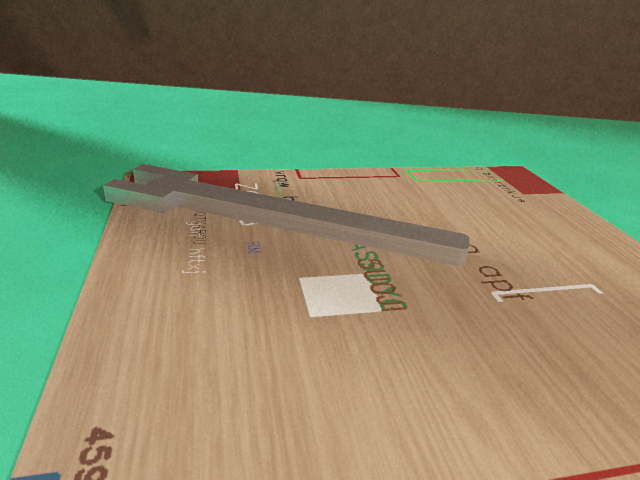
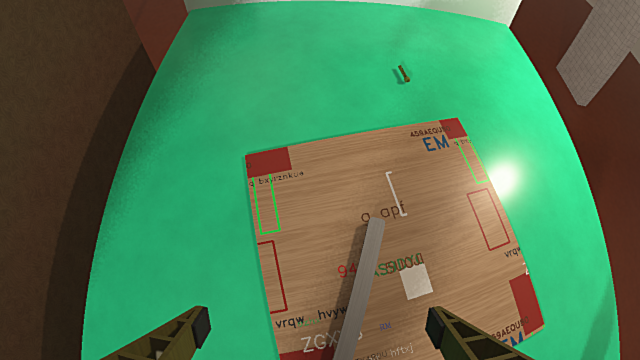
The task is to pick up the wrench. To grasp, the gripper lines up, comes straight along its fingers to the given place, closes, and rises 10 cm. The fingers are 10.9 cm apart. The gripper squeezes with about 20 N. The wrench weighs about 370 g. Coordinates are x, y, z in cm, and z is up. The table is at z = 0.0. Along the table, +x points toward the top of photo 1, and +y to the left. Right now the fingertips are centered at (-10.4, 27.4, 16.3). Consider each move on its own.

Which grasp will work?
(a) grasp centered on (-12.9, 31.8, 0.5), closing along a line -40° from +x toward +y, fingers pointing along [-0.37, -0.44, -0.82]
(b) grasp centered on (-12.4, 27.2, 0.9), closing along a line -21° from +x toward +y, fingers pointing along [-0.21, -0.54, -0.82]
(b)

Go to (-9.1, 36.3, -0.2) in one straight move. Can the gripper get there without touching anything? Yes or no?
No

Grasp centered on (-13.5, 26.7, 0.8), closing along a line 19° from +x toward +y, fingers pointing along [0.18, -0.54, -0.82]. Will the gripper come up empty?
Yes.

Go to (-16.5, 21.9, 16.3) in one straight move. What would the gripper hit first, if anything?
Nothing

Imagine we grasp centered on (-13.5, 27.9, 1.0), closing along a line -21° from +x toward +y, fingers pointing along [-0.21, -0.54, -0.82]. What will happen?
It's held firmly, and lifts cleanly.

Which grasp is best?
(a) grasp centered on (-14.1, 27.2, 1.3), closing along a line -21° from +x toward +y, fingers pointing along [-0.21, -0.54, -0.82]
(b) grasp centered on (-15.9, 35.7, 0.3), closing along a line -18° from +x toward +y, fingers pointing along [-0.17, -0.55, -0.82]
(a)

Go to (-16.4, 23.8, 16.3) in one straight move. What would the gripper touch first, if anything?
Nothing
